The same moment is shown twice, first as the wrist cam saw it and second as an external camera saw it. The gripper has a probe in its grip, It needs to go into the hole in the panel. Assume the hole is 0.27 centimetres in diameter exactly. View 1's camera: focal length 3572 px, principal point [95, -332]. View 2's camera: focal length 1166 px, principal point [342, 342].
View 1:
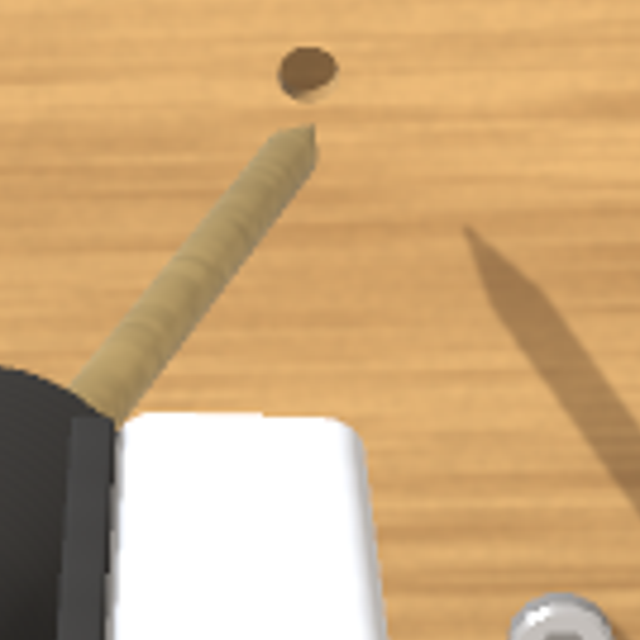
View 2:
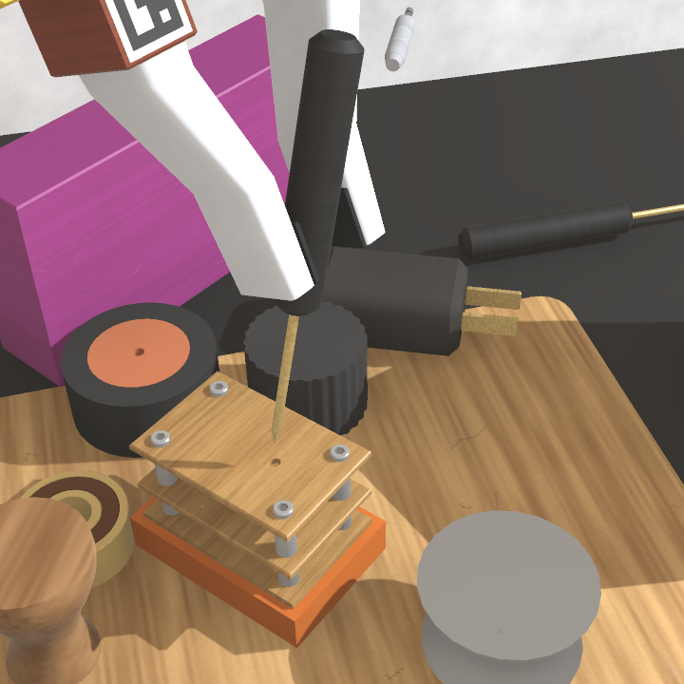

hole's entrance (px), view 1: [308, 75]
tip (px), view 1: [311, 128]
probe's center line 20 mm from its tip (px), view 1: [169, 310]
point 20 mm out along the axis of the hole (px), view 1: [317, 253]
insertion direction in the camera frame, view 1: [0.04, -0.23, 0.97]
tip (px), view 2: [274, 442]
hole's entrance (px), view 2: [275, 462]
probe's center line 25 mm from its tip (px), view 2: [288, 351]
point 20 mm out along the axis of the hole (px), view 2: [270, 403]
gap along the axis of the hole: 7.0 mm
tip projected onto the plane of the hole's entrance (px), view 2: [275, 462]
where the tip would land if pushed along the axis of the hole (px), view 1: [309, 70]
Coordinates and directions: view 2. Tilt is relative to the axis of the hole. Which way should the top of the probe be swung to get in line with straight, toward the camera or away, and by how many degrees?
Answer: Toward the camera, 11°
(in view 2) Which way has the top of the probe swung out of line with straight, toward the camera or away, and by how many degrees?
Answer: Away from the camera, 11°
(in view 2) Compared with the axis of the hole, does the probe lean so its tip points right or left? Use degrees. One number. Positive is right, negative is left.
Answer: -11
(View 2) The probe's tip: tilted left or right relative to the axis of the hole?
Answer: left
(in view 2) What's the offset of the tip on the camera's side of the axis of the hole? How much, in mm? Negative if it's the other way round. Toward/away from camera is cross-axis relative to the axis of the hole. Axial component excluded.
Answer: 0.1
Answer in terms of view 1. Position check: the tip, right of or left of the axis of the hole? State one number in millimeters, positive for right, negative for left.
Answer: 0.0
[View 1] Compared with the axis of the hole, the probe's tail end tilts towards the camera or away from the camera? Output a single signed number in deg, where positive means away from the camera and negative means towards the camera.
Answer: -1
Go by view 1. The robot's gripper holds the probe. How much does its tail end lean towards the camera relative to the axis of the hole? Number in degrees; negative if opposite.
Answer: 1
